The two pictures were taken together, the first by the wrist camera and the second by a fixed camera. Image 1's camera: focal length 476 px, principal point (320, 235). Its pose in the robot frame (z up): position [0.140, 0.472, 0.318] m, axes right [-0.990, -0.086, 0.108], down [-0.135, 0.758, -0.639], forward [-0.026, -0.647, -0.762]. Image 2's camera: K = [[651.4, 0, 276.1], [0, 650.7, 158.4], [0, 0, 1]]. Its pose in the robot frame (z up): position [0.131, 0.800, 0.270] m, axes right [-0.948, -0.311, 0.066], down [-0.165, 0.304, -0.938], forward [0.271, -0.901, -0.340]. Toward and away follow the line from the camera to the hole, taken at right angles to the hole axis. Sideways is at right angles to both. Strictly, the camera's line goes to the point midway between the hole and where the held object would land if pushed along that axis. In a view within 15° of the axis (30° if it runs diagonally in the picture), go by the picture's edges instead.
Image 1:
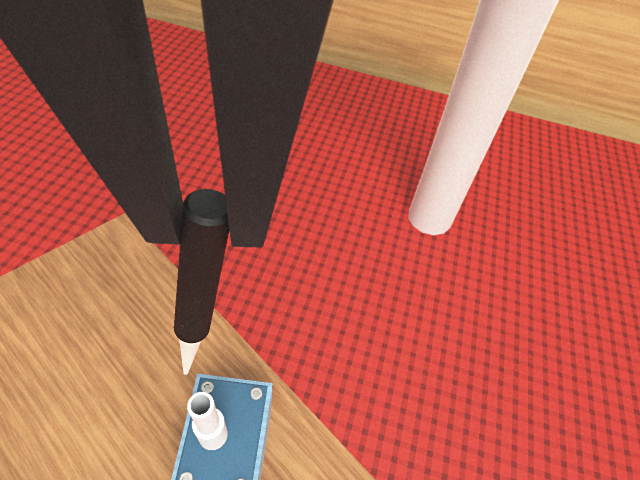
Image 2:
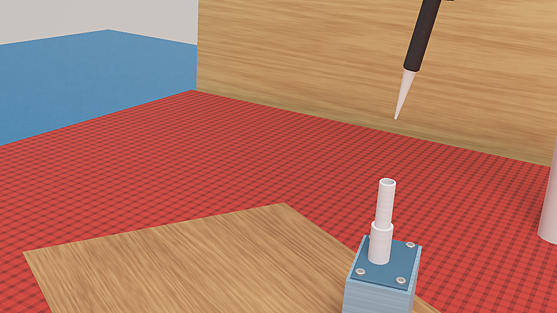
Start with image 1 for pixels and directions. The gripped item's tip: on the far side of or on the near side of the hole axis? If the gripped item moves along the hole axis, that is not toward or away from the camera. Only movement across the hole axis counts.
near side
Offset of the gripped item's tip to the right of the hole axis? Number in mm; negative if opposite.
0
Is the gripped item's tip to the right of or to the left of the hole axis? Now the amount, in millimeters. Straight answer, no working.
0 mm
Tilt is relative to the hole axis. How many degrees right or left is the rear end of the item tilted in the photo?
11° right.
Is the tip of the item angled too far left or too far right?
Too far left
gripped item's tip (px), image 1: (185, 372)
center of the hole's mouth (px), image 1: (200, 404)
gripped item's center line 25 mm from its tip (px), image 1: (190, 339)
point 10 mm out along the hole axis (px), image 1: (197, 397)
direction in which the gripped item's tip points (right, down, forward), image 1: [-0.27, 0.61, 0.75]
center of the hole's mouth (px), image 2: (387, 181)
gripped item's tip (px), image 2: (395, 118)
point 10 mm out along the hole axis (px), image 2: (389, 167)
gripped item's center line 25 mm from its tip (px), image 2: (407, 80)
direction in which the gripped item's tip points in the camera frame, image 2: [-0.22, 0.90, 0.38]
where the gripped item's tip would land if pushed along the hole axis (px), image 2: (387, 182)
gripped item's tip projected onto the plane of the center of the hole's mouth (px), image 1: (200, 406)
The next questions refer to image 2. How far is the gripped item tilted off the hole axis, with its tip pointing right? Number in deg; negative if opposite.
-10
